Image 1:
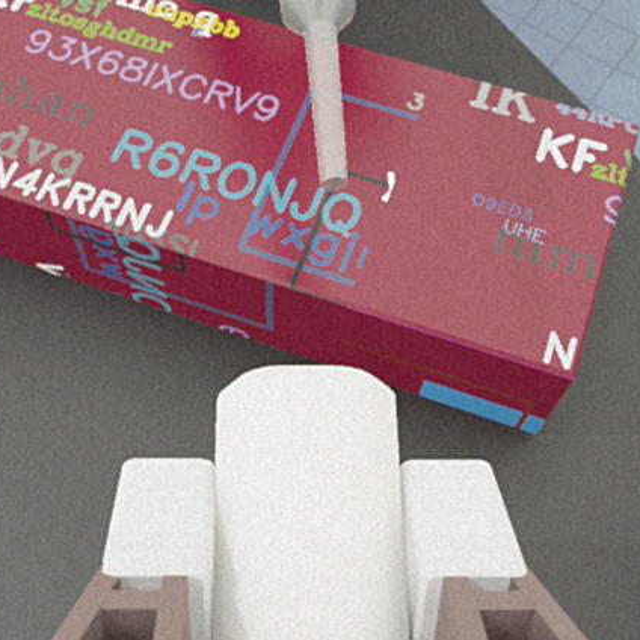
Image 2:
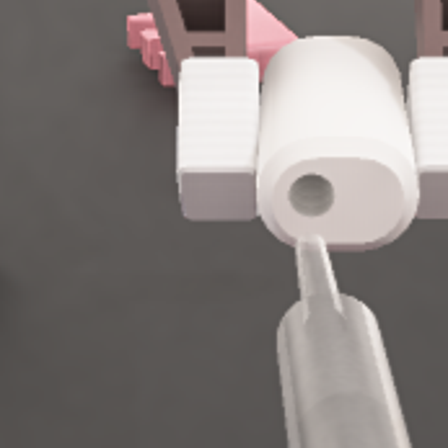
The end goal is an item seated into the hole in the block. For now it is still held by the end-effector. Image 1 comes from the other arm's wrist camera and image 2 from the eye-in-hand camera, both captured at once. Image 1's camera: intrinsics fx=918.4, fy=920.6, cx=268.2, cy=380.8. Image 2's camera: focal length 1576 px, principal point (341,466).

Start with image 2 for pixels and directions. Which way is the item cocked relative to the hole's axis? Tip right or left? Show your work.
Tip at (310,247)
30 mm back along its center line: (333,366)
If it were straight, that would be at (312,394)
The difference has a component of 21.1 px right
At about 11.73 px/mm, that's 21.1 / 11.73 = 1.8 mm
Its rear end leans asin(1.8 / 30) = 3° that way, so its tip points left
Answer: left
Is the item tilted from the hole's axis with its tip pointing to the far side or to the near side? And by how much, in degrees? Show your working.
Tip at (310,247)
30 mm back along its center line: (333,366)
If it were straight, that would be at (312,394)
The difference has a component of 26.4 px to the near side
At about 10.17 px/mm, that's 26.4 / 10.17 = 2.6 mm
Its rear end leans asin(2.6 / 30) = 5° that way, so its tip points to the far side
Answer: far side, 5°
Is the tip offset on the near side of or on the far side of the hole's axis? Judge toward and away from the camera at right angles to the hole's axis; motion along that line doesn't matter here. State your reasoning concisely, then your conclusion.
Image 2: tip at (310,247), hole at (311,195)
Image 1: tip at (334,184), hole at (334,384)
Let g be the gap along the axis, d the offset away from image 2's camera, and s the offset to the right in image 2
s ≈ -0.3 mm
In image 2 it looks 5.2 mm out along the axis: 0.39 g + 0.92 d = 5.2
In image 1 it looks 22.8 mm out along the axis: 0.91 g - 0.4 d + 0.04 s = 22.8
Solving: g = 23.2 mm, d = -4.2 mm
Answer: near side
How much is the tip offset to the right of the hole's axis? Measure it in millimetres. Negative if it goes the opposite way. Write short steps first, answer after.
Tip at (310,247), hole at (311,195)
Gap along the axis ≈ 23.2 mm
Pushed straight in, it lands at (308,162)
Its miss has a component of 2.5 px left
Scale that way ≈ 8.72 px/mm
Offset = 2.5 / 8.72 = 0.3 mm
Answer: -0.3
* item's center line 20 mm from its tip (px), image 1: (320,39)
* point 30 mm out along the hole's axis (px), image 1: (327,157)
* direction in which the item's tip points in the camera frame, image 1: [0.06, 0.94, -0.33]
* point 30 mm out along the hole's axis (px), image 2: (314,313)
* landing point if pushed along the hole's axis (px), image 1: (340,368)
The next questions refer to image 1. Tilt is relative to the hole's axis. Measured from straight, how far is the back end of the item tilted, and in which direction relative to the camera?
5°, toward the camera
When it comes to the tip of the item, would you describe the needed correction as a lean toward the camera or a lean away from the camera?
Toward
